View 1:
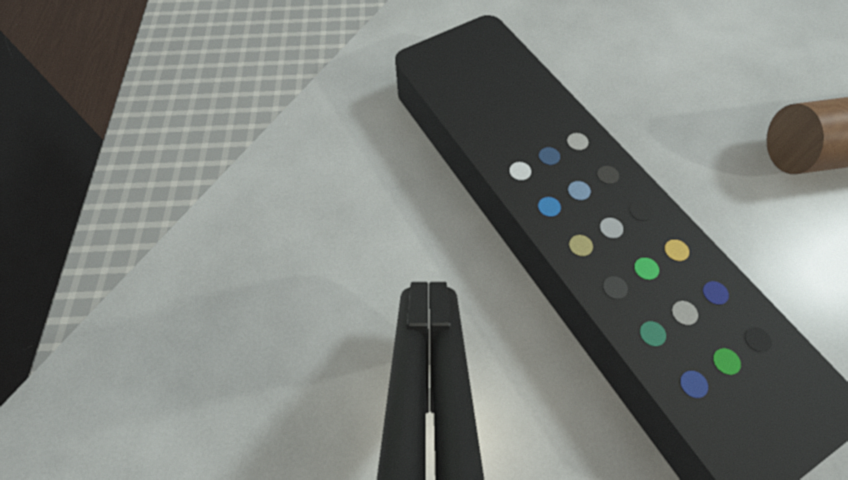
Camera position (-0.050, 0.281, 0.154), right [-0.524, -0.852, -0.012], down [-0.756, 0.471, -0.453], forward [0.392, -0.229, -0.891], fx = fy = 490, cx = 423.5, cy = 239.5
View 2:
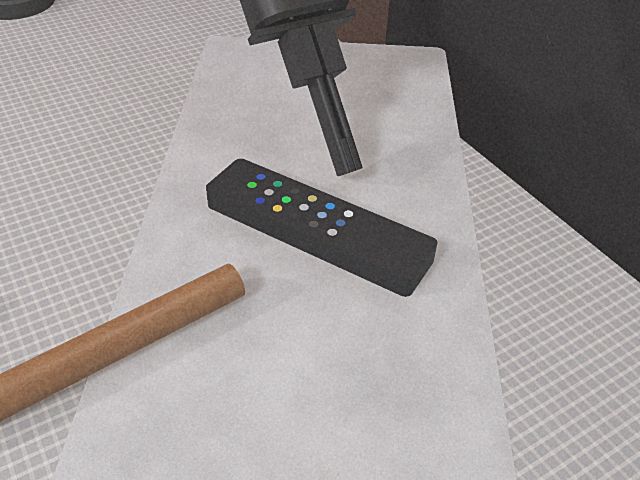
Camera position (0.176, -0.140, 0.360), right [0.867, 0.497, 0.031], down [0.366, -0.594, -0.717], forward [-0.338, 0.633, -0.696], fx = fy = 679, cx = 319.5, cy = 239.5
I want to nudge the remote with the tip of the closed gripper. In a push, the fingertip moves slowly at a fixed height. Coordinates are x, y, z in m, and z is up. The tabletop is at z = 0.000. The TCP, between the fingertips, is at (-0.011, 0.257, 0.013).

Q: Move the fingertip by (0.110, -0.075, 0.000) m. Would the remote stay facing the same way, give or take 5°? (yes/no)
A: no

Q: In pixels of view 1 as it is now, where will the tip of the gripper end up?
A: (443, 16)

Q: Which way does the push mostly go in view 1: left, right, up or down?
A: up

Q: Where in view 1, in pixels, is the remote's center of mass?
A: (579, 214)

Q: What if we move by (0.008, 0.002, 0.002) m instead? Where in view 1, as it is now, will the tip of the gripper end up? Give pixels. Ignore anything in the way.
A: (408, 300)

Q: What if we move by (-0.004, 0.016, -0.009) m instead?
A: (390, 368)

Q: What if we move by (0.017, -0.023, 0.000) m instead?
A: (460, 240)

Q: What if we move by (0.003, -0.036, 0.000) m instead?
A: (521, 255)
